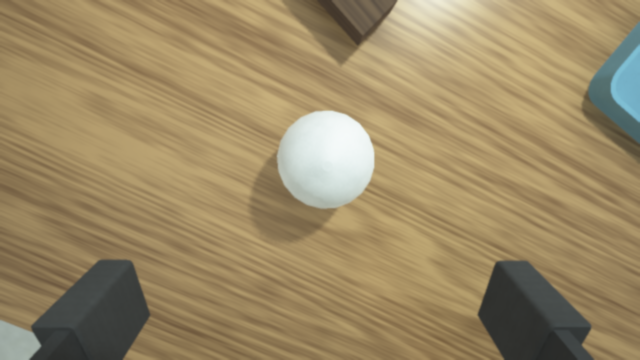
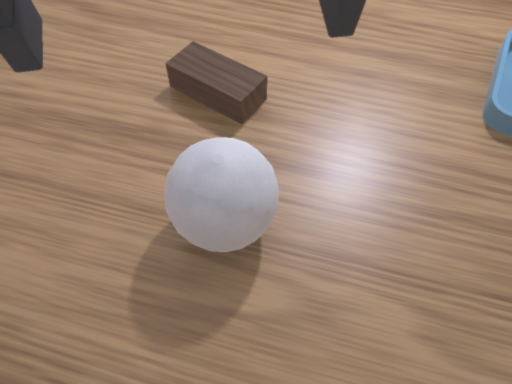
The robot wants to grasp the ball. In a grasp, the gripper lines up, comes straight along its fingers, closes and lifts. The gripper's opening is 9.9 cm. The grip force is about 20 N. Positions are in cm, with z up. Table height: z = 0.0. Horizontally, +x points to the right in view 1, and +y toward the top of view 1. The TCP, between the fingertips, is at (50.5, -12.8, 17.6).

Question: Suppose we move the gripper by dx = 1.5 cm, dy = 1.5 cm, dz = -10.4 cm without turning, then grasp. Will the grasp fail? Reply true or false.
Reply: true

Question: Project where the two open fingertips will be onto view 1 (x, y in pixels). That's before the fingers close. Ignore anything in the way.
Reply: (262, 177) and (416, 178)

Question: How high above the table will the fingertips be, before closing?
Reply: 7.1 cm

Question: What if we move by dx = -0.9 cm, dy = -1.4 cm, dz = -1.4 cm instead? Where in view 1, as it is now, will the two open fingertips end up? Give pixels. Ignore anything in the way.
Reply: (145, 304) and (430, 304)

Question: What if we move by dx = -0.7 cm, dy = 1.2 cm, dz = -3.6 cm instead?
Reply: (177, 212) and (419, 213)

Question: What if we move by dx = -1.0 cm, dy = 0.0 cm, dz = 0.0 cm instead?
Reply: (109, 289) and (451, 289)

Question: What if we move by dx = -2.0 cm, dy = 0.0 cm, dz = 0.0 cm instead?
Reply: (71, 289) and (415, 289)

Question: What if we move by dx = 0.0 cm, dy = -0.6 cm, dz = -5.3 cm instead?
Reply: (211, 239) and (419, 240)

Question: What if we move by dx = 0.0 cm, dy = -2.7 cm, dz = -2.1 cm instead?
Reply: (183, 324) and (445, 324)

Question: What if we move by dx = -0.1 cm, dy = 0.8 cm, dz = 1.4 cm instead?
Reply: (97, 292) and (518, 293)
